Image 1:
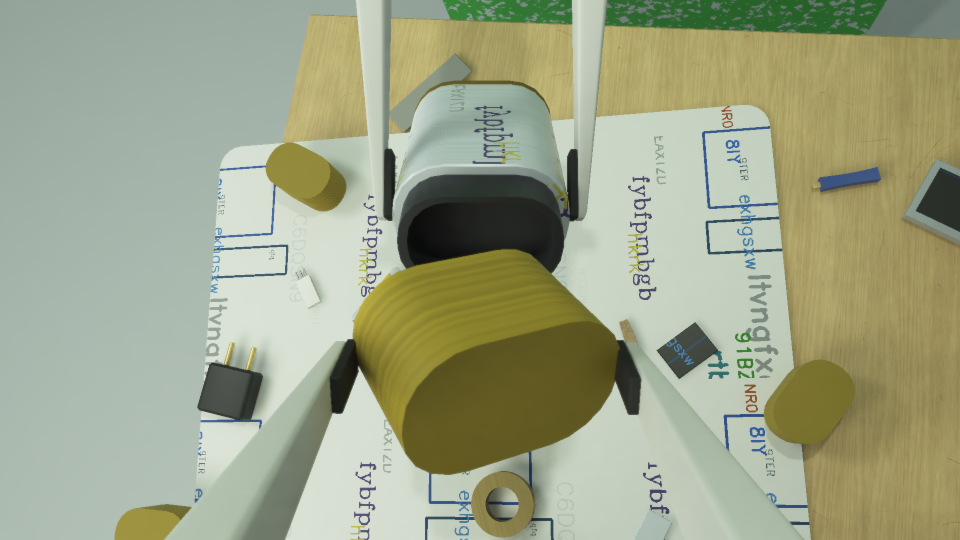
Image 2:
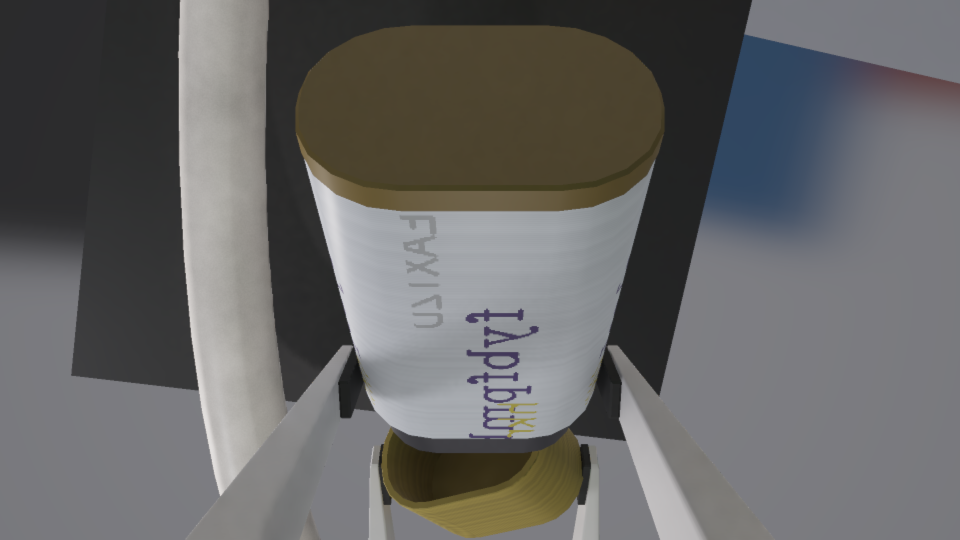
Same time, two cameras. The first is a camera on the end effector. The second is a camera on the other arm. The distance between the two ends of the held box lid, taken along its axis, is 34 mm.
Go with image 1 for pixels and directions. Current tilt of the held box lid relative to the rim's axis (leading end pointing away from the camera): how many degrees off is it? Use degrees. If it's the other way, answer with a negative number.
0
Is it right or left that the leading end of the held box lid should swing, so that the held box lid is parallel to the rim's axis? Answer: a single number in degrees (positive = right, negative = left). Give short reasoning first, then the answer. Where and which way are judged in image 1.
Leading end at (454, 317)
30 mm back along its center line: (508, 387)
If it were straight, that would be at (449, 393)
The difference has a component of 58.4 px right
At about 4.39 px/mm, that's 58.4 / 4.39 = 13.3 mm
Its back end leans asin(13.3 / 30) = 26° that way, so its leading end points left
So: 26
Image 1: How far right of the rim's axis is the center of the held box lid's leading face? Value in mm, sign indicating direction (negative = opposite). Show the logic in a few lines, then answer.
Leading end at (454, 317), rim at (480, 243)
Gap along the axis ≈ 34.8 mm
Pushed straight on, it lands at (458, 251)
Its miss has a component of 21.3 px left
Scale that way ≈ 3.34 px/mm
Offset = 21.3 / 3.34 = 6.4 mm
So: -6.4
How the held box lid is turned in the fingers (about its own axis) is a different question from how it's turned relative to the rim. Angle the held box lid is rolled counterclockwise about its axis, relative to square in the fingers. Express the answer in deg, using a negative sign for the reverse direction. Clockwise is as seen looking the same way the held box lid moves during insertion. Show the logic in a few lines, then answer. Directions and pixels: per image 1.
Across its leading end, its midline runs from (352, 340) to (546, 296)
Square in the fingers, that would run from (352, 346) to (546, 290)
So it's rolled about 4° clockwise
So: -4
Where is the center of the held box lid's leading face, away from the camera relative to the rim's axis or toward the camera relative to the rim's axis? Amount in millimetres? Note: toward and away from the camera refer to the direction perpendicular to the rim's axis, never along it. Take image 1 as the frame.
Away, 2.8 mm
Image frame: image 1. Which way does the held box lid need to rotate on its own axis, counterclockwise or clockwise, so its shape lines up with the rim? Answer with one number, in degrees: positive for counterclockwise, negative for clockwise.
3
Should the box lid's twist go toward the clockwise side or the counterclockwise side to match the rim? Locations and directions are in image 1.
counterclockwise
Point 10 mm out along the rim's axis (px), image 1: (480, 260)
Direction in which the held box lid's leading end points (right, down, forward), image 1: [-0.44, -0.49, 0.76]
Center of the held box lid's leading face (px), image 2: (458, 441)
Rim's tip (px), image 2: (480, 397)
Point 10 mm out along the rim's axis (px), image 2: (480, 413)
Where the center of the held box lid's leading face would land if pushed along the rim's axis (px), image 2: (455, 388)
